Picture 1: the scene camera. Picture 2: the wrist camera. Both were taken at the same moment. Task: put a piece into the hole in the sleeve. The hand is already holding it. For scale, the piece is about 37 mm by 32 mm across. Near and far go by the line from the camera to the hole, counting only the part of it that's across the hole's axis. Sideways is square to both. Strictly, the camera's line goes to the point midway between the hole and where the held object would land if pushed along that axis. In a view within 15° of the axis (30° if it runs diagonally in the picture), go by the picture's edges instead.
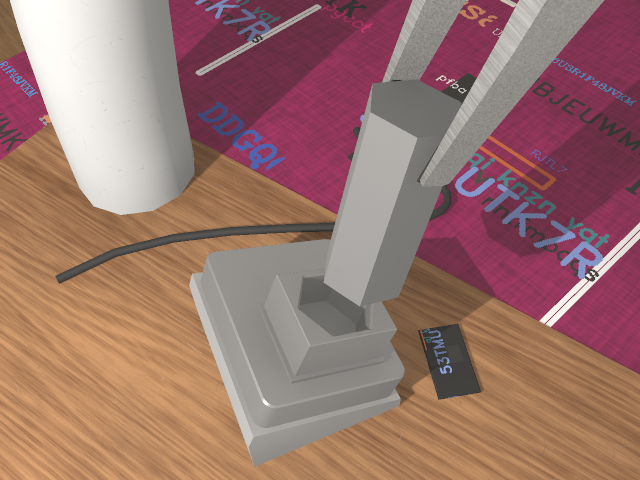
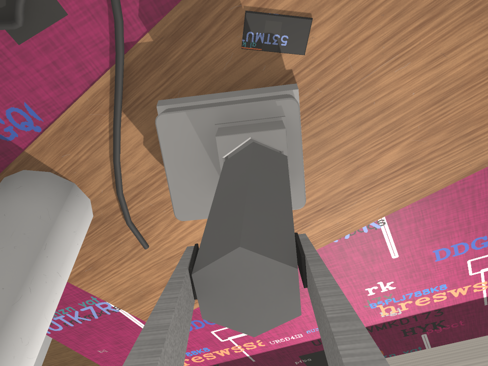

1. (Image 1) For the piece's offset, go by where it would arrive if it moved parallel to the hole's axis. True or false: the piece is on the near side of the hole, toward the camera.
False
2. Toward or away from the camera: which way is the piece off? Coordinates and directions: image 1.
Away from the camera
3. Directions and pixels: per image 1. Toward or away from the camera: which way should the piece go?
Toward the camera
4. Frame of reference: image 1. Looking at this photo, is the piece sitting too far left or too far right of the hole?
It's sitting too far right.
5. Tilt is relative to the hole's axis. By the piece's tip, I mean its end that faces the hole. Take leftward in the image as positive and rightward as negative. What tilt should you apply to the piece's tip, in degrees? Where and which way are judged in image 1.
7°
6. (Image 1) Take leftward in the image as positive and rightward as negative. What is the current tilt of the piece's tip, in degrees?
-7°
